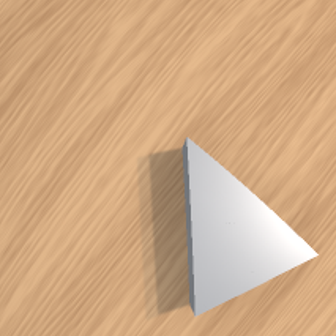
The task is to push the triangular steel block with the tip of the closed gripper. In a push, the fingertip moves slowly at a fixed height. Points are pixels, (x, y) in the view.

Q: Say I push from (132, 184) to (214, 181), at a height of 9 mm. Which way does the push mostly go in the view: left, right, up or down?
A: right

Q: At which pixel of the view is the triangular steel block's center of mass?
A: (230, 235)

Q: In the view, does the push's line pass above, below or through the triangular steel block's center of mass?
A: Above it

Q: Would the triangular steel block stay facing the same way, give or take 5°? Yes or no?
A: No
